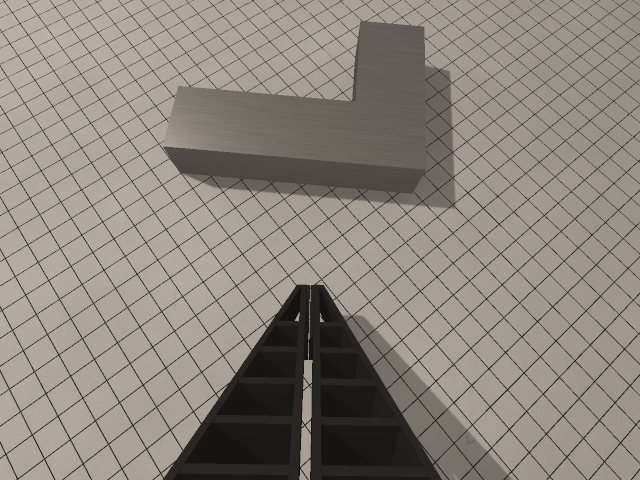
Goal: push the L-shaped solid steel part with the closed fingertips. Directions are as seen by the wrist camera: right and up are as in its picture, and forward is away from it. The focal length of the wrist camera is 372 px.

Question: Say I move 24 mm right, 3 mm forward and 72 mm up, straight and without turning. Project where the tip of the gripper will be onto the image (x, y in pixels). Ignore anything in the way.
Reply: [381, 78]

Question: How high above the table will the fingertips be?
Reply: 36 mm

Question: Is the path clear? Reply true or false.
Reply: true
